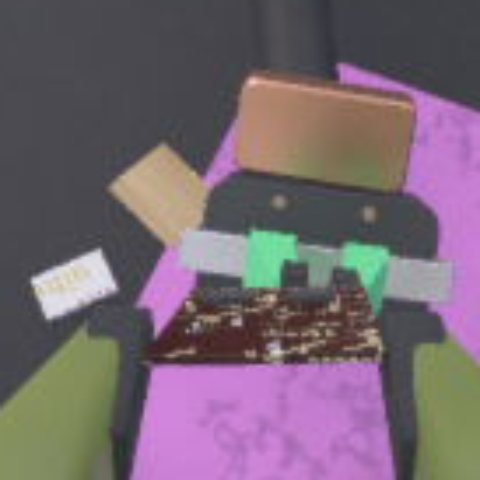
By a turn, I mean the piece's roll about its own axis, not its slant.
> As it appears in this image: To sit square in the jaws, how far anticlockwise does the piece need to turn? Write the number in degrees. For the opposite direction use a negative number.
-3
